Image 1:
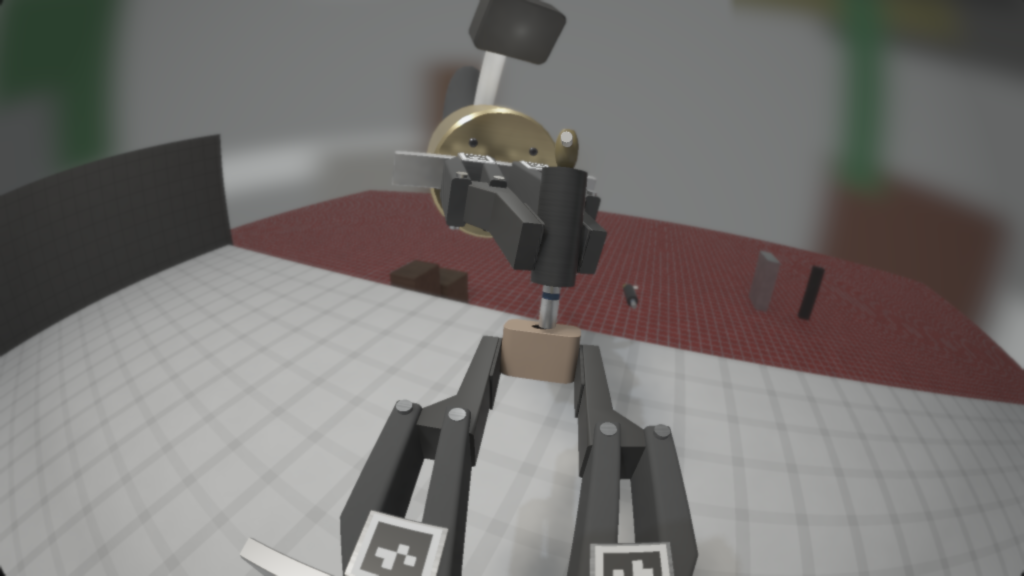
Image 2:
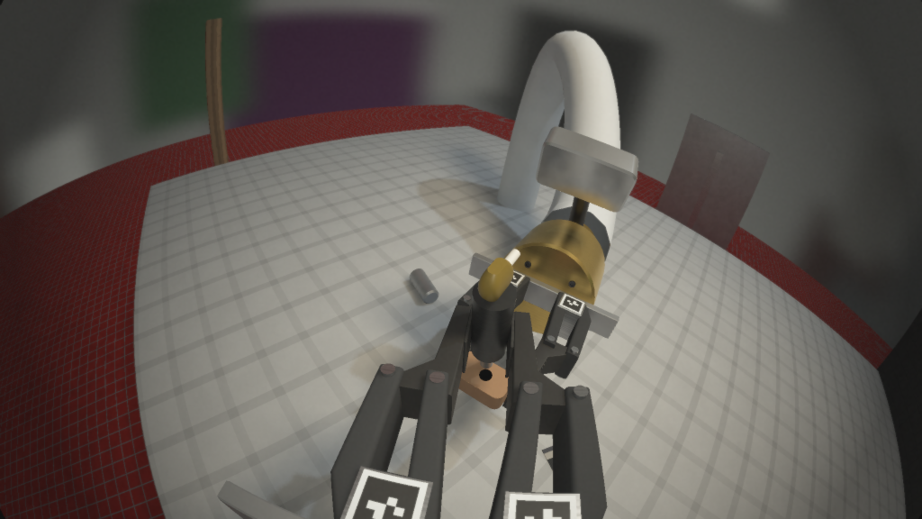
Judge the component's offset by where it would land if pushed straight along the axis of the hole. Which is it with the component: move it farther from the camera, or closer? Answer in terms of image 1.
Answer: Move it farther from the camera, 5 mm.
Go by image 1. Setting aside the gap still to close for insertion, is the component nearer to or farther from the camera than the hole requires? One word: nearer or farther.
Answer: nearer
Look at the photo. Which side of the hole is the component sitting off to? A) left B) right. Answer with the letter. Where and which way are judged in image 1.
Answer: B
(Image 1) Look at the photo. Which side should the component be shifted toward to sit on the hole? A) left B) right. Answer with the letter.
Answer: A
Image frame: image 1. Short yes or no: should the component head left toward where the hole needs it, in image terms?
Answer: Yes
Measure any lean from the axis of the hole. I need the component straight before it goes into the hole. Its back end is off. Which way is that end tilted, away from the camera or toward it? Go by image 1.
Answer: Toward the camera.
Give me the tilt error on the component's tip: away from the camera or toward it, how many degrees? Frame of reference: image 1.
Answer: Away from the camera, 2°
